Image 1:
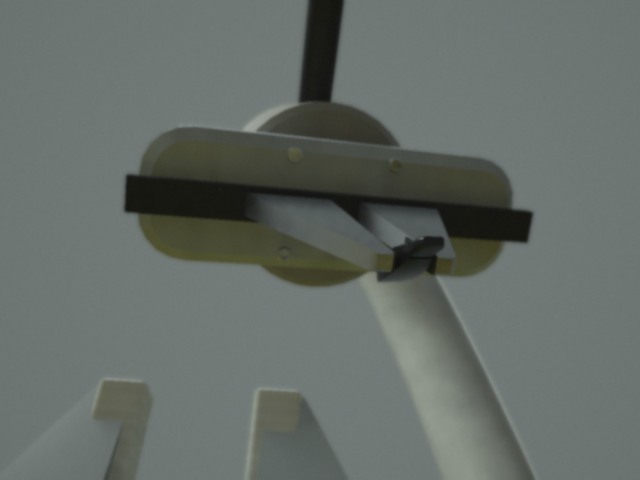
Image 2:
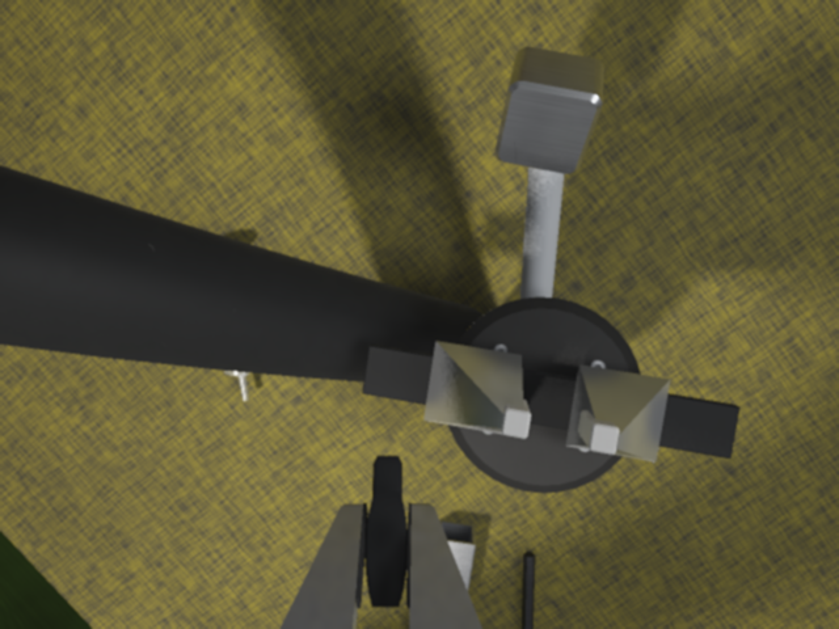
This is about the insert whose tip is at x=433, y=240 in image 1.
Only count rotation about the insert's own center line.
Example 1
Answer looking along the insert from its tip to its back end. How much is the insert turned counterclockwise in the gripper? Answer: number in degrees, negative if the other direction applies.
4
